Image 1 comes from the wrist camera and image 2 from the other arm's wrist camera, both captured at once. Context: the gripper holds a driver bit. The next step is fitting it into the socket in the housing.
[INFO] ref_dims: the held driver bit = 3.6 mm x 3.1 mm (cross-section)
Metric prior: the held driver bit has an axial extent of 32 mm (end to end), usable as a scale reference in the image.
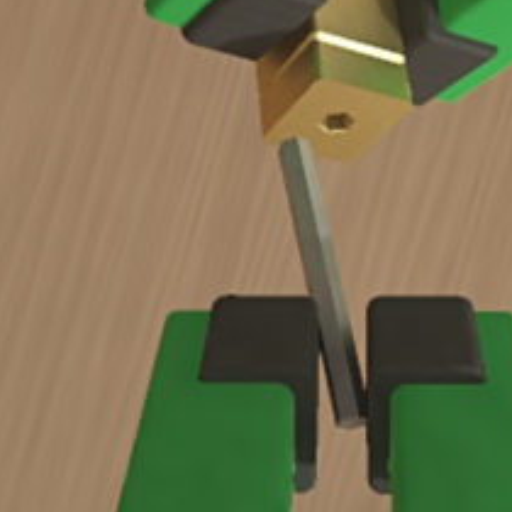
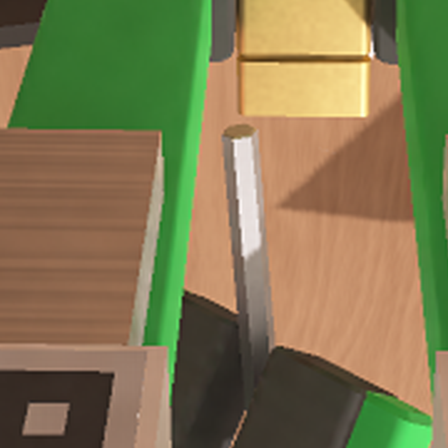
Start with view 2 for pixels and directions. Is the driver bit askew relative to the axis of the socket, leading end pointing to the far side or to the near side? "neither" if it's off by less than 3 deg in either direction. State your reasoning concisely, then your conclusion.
Leading end at (239, 130)
20 mm back along its center line: (255, 318)
If it were straight, that would be at (239, 314)
The difference has a component of 4.3 px to the near side
At about 5.83 px/mm, that's 4.3 / 5.83 = 0.7 mm
Its tail end leans asin(0.7 / 20) = 2° that way, so its leading end points to the far side
Answer: neither
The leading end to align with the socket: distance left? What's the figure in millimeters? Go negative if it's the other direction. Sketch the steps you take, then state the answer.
Leading end at (239, 130), socket at (303, 86)
Gap along the axis ≈ 4.6 mm
Pushed straight in, it lands at (239, 86)
Its miss has a component of 64.3 px left
Scale that way ≈ 10.3 px/mm
Offset = 64.3 / 10.3 = 6.2 mm
Answer: -6.2
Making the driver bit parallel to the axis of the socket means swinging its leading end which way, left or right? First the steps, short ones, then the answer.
Leading end at (239, 130)
20 mm back along its center line: (255, 318)
If it were straight, that would be at (239, 314)
The difference has a component of 16.0 px right
At about 9.98 px/mm, that's 16.0 / 9.98 = 1.6 mm
Its tail end leans asin(1.6 / 20) = 5° that way, so its leading end points left
Answer: Right
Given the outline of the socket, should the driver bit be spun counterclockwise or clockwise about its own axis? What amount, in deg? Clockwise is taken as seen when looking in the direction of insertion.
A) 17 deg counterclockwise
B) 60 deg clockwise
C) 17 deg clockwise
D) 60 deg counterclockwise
C
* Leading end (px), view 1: (293, 144)
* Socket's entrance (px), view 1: (337, 123)
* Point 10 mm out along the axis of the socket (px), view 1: (347, 200)
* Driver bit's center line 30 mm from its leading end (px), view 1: (350, 406)
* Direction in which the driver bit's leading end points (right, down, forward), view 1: [-0.18, -0.83, 0.52]
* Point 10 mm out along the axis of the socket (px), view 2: (302, 181)
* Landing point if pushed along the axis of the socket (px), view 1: (289, 109)
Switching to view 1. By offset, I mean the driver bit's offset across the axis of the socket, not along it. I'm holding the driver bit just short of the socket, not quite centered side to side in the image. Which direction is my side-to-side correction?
Rightward.
